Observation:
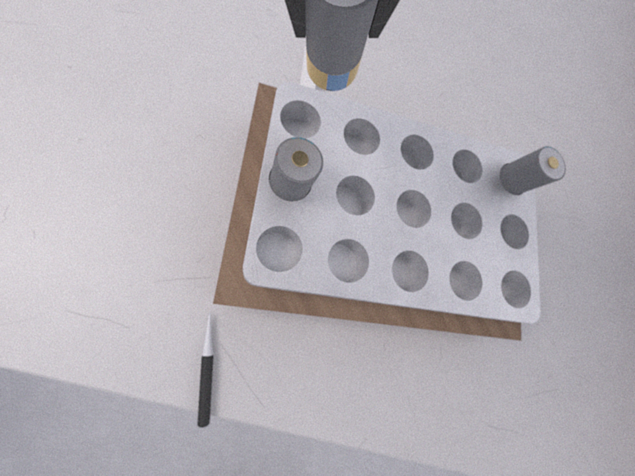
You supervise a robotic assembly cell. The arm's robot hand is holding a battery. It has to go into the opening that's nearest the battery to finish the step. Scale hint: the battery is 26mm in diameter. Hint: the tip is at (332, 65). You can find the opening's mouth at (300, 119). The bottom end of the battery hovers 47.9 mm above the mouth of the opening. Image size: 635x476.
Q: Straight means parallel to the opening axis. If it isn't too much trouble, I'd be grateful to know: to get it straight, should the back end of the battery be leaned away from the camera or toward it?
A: Away

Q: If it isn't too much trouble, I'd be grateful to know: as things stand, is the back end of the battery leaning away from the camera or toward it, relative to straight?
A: Toward

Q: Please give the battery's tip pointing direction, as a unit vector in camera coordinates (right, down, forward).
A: [-0.02, -0.01, 1.00]

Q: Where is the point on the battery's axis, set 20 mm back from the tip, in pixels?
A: (336, 37)

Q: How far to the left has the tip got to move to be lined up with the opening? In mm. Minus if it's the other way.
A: 6.3

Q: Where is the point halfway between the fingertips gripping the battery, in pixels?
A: (337, 30)

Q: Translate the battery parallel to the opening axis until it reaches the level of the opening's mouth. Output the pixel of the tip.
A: (310, 121)

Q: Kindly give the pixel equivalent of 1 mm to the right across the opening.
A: 1.5

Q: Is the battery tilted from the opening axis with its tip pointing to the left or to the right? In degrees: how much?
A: 9° right

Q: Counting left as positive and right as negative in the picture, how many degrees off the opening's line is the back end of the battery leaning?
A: 9°

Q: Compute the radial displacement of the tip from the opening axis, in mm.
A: 6.5
